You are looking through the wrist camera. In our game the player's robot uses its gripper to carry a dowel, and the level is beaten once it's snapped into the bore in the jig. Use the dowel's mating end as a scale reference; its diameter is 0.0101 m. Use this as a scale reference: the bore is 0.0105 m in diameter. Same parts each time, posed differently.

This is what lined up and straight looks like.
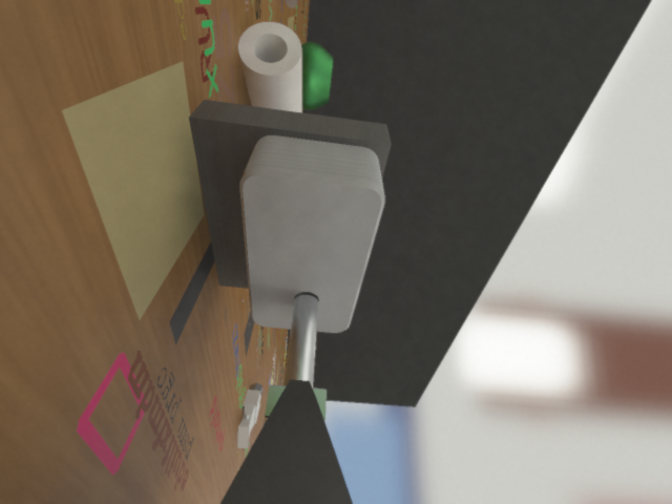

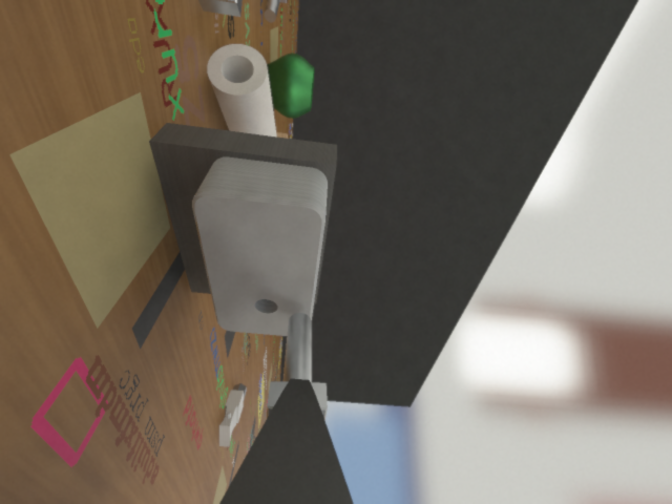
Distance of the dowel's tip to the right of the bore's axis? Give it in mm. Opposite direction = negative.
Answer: 15.8

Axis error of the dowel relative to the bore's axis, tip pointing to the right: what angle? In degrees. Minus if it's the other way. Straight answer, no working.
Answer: -2

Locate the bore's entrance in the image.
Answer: [266, 306]

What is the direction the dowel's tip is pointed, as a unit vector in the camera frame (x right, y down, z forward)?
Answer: [-0.06, -0.48, 0.88]

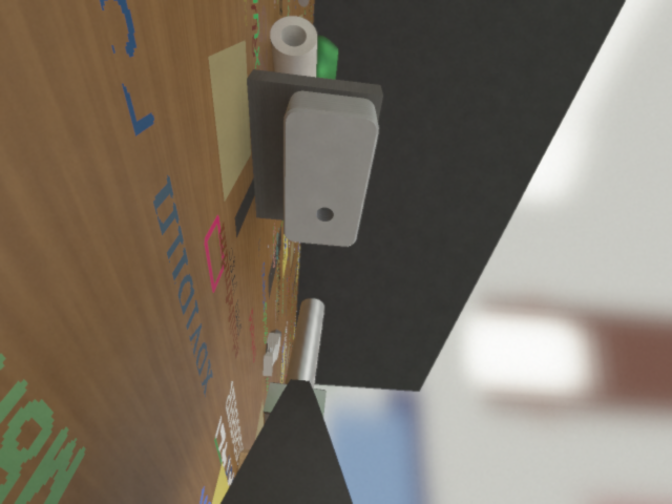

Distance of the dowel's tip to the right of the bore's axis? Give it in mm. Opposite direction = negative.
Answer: -2.7

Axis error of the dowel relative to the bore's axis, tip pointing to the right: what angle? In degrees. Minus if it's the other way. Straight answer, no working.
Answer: 4

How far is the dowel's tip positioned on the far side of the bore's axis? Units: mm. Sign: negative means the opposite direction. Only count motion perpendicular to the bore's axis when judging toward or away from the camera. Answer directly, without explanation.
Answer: -3.7

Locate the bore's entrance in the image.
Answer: [324, 214]

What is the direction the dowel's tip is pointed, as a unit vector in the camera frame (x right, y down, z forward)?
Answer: [0.09, -0.65, 0.75]

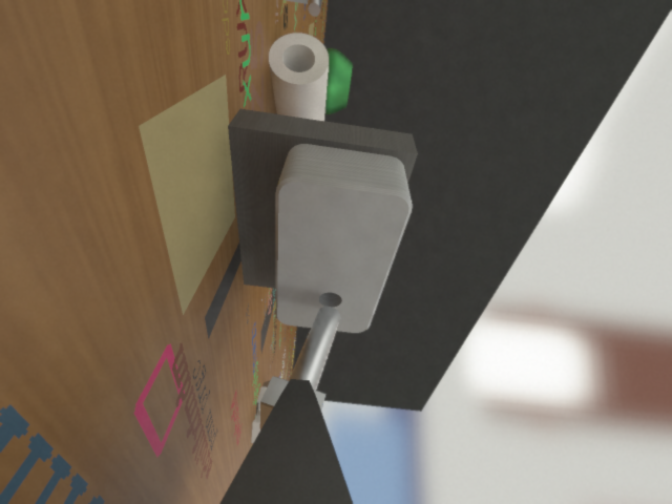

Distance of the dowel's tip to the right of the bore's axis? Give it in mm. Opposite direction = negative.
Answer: 0.1

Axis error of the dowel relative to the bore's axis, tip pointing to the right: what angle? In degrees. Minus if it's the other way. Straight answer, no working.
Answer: 13

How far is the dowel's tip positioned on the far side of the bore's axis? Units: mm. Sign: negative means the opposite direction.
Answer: 1.4

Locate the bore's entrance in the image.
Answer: [330, 300]

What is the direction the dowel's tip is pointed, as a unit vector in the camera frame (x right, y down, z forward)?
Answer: [0.26, -0.56, 0.79]

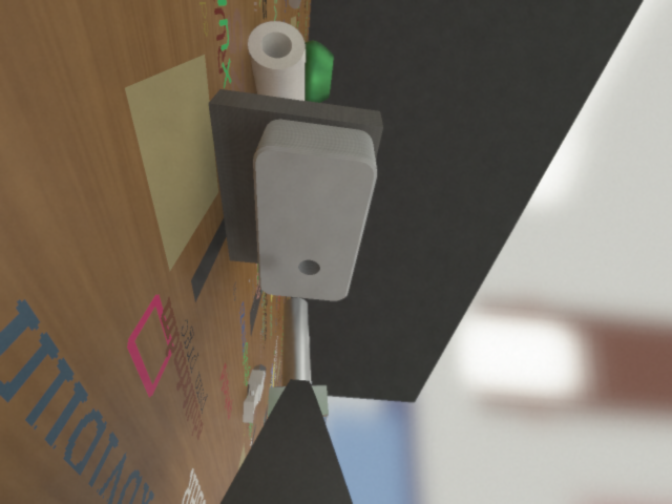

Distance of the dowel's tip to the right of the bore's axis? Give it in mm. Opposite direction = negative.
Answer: -4.1

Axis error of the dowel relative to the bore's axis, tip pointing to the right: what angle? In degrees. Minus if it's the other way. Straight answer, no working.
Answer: -6

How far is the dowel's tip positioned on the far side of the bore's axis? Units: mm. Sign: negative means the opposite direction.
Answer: -0.5

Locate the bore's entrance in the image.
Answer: [309, 267]

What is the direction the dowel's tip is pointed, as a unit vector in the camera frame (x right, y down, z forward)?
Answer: [-0.09, -0.67, 0.74]

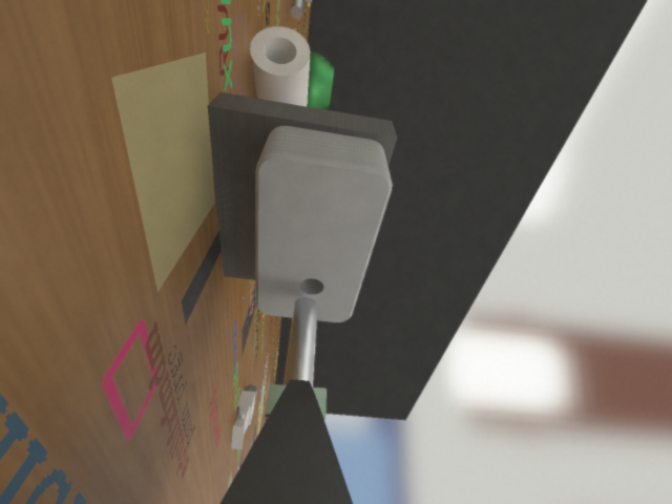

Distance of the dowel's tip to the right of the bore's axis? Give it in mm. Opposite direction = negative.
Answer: -1.8

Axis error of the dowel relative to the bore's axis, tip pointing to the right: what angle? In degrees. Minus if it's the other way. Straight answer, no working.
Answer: 0

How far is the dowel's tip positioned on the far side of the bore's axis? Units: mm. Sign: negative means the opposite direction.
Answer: 2.7

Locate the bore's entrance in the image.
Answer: [311, 286]

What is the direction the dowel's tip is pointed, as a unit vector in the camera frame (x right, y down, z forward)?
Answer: [0.02, -0.67, 0.74]

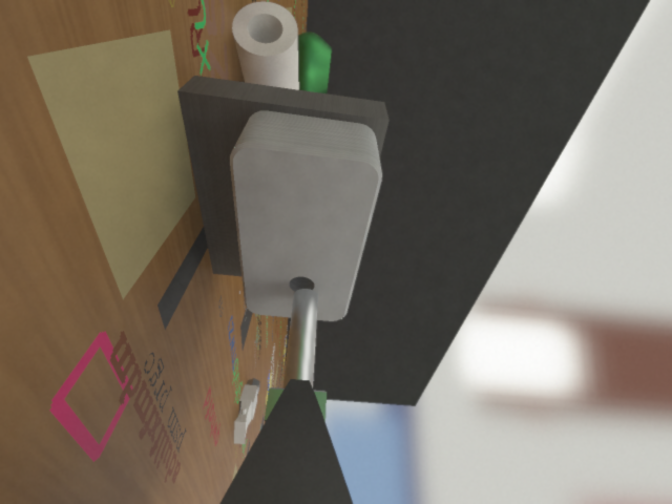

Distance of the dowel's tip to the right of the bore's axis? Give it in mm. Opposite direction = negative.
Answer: 2.2

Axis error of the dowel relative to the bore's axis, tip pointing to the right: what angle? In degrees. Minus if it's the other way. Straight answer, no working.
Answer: -1

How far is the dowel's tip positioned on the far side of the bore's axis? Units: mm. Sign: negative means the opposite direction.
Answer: 2.7

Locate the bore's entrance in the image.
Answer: [301, 285]

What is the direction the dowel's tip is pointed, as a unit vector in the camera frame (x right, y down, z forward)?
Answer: [0.02, -0.77, 0.64]

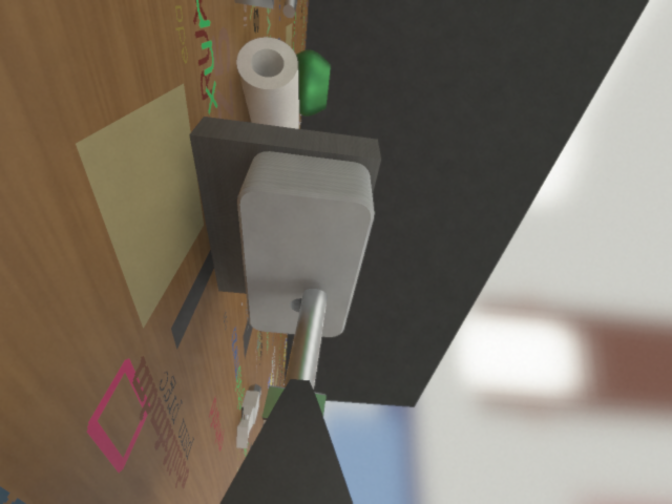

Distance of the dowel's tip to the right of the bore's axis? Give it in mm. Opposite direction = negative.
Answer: 5.3

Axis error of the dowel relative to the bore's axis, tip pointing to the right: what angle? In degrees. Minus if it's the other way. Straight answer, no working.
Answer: 5

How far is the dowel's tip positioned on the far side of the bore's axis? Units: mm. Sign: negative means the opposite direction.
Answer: -13.0

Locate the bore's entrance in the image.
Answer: [301, 305]

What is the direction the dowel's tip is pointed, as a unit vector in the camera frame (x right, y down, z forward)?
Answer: [0.12, -0.77, 0.62]
